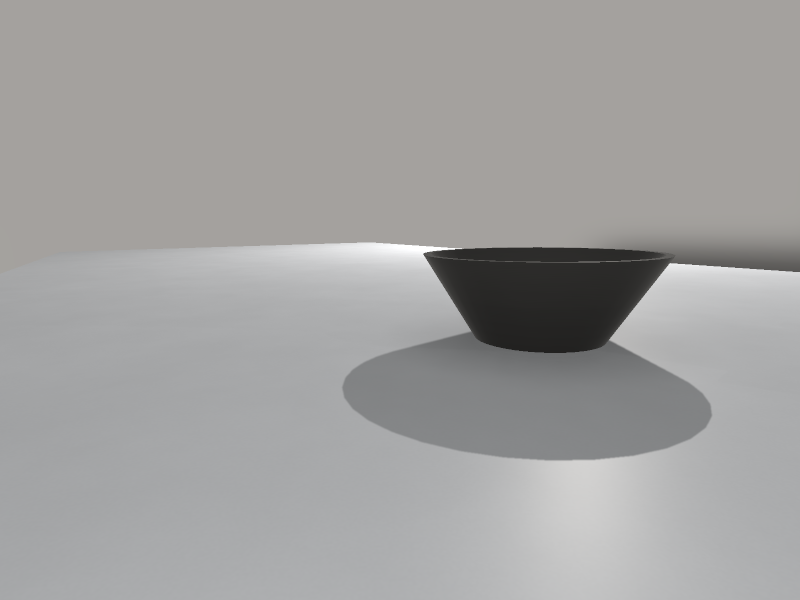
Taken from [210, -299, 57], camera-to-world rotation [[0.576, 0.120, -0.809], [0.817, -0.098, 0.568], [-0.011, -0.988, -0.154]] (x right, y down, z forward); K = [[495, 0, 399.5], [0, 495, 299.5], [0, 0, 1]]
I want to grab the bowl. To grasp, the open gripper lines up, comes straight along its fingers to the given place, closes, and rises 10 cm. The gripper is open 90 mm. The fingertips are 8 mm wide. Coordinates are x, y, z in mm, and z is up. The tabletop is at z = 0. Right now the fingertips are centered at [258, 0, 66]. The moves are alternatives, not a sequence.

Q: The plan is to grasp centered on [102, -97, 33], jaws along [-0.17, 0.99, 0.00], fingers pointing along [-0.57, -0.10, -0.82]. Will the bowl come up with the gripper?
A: No.

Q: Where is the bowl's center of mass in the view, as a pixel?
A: [539, 300]

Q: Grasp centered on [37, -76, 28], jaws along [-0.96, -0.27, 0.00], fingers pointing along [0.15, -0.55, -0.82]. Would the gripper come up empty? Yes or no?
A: Yes
